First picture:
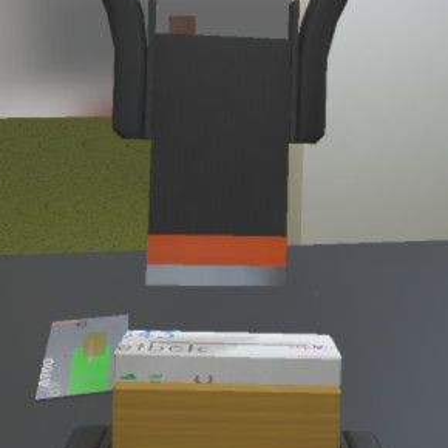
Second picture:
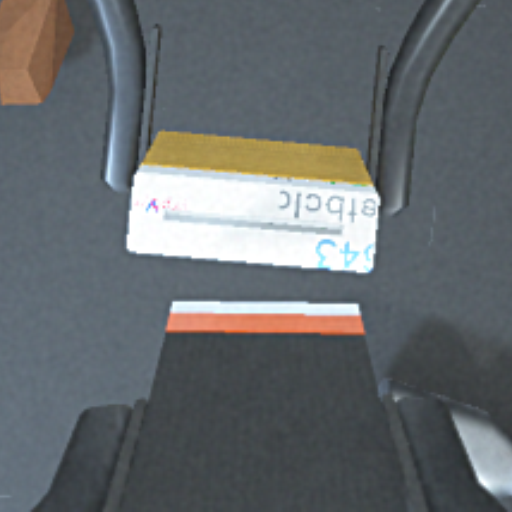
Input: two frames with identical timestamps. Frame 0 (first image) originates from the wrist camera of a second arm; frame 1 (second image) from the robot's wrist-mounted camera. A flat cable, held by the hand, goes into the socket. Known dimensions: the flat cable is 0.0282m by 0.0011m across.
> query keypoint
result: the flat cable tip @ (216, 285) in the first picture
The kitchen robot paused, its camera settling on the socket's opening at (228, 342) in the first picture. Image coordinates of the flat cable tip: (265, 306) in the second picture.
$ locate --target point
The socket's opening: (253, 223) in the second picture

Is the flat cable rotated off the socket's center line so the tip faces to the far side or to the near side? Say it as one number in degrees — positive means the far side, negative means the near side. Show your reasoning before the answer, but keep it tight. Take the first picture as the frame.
Tip at (216, 285)
50 mm back along its center line: (223, 41)
If it were straight, that would be at (223, 41)
The difference has a component of 0.0 px to the near side
At about 0.93 px/mm, that's 0.0 / 0.93 = 0.0 mm
Its back end leans asin(0.0 / 50) = 0° that way
Answer: 0
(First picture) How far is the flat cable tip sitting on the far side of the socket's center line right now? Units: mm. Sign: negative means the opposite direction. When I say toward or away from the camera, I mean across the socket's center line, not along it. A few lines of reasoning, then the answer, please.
The first picture: tip at (216, 285), socket at (228, 342)
The second picture: tip at (265, 306), socket at (253, 223)
Let g be the gap along the axis, d the offset away from the first picture's camera, and s the offset to the right in the first picture
s ≈ -2.7 mm
In the first picture it looks 10.9 mm out along the axis: 0.95 g + 0.3 d = 10.9
In the second picture it looks 12.1 mm out along the axis: 0.3 g + 0.95 d - 0.04 s = 12.1
Solving: g = 8.3 mm, d = 10.0 mm
Answer: 10.0
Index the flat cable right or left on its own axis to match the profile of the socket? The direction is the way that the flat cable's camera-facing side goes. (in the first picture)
Left
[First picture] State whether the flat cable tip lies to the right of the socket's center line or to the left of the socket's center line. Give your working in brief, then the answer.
Tip at (216, 285), socket at (228, 342)
Gap along the axis ≈ 8.3 mm
Pushed straight in, it lands at (214, 326)
Its miss has a component of 14.2 px left
Scale that way ≈ 5.16 px/mm
Offset = 14.2 / 5.16 = 2.8 mm
Answer: Left
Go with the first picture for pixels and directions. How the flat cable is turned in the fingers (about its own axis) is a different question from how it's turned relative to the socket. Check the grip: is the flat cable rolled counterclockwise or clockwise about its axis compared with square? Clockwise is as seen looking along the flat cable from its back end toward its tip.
Clockwise
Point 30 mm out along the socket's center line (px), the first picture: (233, 180)
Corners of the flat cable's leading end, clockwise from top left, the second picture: (174, 301), (356, 303), (356, 310), (174, 308)
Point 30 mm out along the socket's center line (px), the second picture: (250, 296)
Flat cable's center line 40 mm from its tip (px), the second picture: (265, 454)
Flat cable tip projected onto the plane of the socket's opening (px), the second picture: (265, 285)
